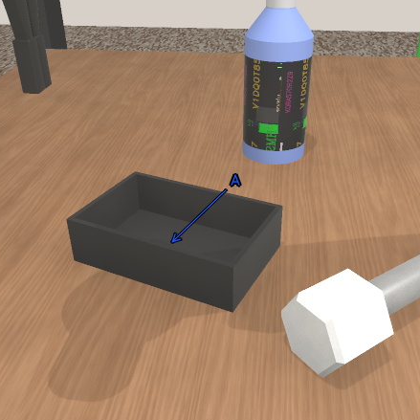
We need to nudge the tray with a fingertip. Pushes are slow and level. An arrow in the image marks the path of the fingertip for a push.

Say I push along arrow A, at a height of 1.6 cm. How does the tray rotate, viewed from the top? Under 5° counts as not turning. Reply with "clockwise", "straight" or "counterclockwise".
straight
